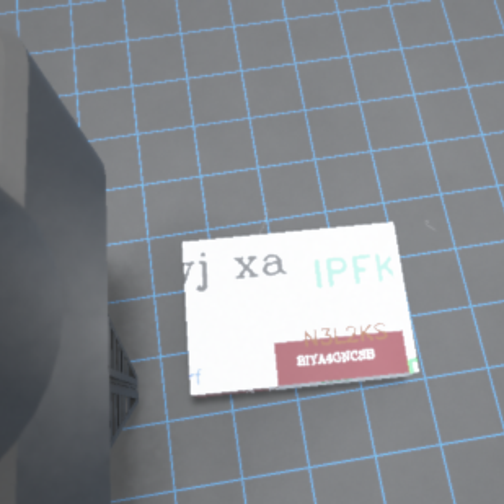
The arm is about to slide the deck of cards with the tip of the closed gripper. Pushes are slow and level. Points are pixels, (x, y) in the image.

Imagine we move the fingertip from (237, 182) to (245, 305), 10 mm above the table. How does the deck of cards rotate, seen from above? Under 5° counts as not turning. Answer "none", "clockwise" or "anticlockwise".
anticlockwise
